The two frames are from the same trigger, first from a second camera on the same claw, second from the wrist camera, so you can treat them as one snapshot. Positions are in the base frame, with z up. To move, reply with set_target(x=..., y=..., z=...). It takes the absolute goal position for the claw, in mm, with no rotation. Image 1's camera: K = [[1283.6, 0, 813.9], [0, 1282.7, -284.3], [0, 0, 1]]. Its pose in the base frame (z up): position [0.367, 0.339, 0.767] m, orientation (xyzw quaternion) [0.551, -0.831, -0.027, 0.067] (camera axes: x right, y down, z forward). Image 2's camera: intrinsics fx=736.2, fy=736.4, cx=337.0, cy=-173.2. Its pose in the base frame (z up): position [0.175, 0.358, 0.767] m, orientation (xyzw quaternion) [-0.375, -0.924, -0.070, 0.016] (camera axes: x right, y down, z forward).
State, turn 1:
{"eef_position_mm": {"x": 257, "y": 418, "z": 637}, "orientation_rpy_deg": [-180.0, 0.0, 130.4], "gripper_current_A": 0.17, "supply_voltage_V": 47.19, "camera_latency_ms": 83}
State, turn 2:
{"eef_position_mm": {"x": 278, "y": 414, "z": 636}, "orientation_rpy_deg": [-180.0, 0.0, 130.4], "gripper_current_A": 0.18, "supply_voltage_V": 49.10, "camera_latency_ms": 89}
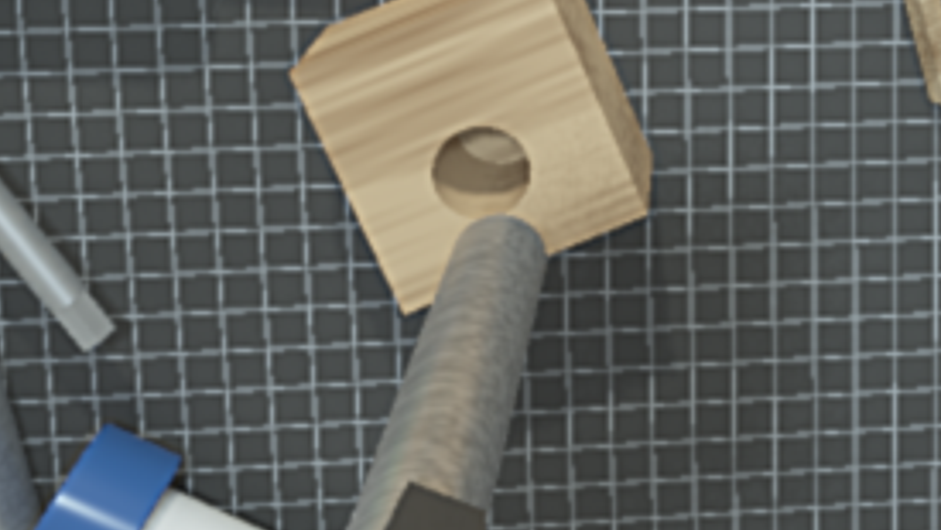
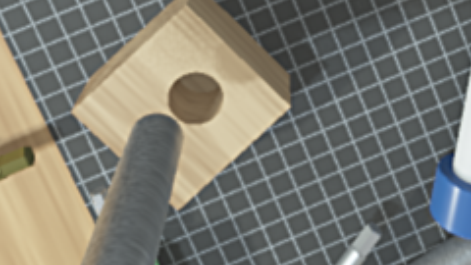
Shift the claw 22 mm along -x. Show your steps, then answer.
Now at {"x": 278, "y": 414, "z": 636}
Move by {"x": -22, "y": 0, "z": 0}
x: 278 - 22 = 256
y: 414 + 0 = 414
z: 636 + 0 = 636
=> set_target(x=256, y=414, z=636)
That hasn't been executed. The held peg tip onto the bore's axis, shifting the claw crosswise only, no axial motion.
set_target(x=278, y=424, z=636)
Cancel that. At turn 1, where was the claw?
{"x": 257, "y": 418, "z": 637}
